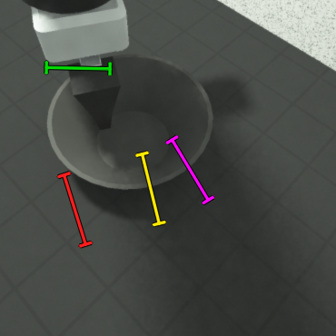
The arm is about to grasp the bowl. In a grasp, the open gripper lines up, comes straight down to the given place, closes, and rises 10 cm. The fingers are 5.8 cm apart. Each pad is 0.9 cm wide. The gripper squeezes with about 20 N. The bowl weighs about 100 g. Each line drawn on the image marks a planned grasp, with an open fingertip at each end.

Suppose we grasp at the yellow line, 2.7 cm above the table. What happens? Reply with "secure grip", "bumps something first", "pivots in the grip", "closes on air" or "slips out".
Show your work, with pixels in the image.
Open fingertips: (142, 154) and (159, 223)
Way in: clear.
The fingers overlap it by 1.6 cm from their tips.
Width at the pads: 1.5 cm
Once gripped, the pads press on it about 20° from head-on.
Weight: about 100 g
Center of mass: (132, 131), 5.7 cm horizontally from the middle of where it's gripped
That's more twist than the pads can resist.
Answer: pivots in the grip
